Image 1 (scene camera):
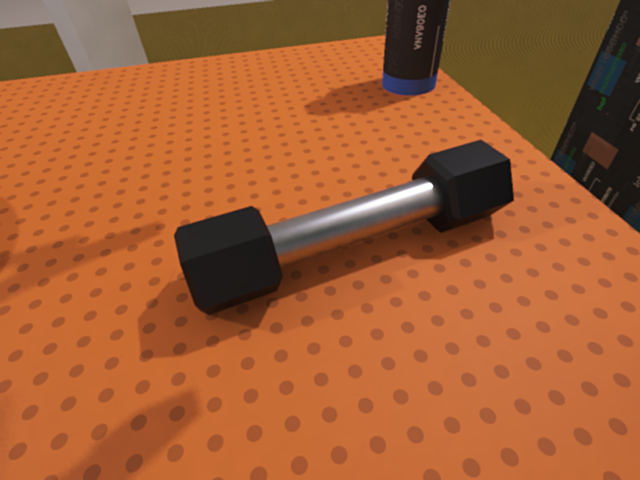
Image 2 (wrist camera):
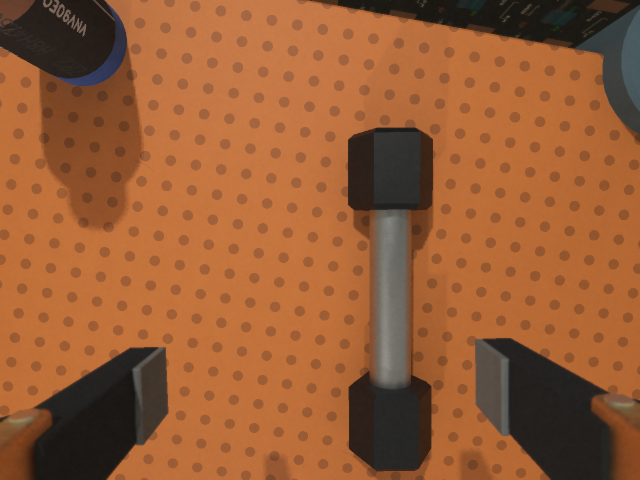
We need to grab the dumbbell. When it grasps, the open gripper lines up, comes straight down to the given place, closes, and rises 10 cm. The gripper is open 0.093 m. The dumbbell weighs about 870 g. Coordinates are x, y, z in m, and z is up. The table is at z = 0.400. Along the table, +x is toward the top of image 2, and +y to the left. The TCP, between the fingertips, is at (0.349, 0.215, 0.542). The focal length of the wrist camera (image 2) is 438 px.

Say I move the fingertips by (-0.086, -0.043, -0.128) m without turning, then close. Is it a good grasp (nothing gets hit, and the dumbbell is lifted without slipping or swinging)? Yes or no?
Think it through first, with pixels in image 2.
Open fingertips: (314, 442) and (467, 438)
Their height above the table: 0.014 m
Way in: clear.
The fingers overlap it by 0.028 m from their tips.
Width at the pads: 0.048 m
Once gripped, the pads press on it head-on.
Weight: about 870 g
Center of mass: (390, 296), 0.089 m horizontally from the middle of where it's gripped
That's more twist than the pads can resist.
Answer: No

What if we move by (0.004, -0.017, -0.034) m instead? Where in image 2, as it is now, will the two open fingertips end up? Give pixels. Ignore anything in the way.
(242, 337) and (486, 330)

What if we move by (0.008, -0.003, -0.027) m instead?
(201, 332) and (457, 325)

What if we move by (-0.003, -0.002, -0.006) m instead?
(179, 383) and (473, 376)

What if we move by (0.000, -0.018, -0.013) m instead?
(235, 365) and (515, 358)

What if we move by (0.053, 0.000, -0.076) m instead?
(221, 208) and (418, 204)

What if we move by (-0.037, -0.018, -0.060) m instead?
(255, 412) and (465, 407)

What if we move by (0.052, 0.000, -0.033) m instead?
(195, 211) and (445, 205)

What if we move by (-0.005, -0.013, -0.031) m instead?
(232, 362) and (480, 356)
